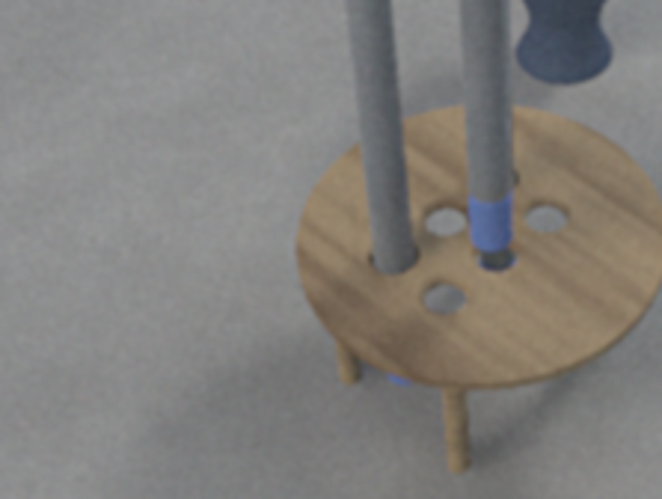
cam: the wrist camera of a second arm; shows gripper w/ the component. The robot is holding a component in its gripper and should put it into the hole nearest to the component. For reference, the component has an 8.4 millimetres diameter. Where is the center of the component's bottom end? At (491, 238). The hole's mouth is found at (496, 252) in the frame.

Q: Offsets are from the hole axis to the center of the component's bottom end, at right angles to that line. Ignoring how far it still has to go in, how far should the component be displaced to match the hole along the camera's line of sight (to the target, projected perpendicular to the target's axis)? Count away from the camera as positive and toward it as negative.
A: +3.0 mm

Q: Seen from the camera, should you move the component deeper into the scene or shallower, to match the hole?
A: Deeper

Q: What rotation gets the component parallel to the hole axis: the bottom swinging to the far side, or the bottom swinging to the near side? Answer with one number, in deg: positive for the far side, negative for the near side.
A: 0

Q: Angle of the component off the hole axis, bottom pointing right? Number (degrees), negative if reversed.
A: 0
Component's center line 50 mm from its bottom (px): (484, 52)
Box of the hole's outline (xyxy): [475, 236, 518, 269]
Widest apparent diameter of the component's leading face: 32 px
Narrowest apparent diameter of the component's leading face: 24 px
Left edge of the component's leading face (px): (475, 239)
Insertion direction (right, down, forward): [0.00, 0.70, 0.71]
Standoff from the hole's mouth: 7.8 mm
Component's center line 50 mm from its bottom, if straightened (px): (484, 52)
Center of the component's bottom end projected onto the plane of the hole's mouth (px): (492, 264)
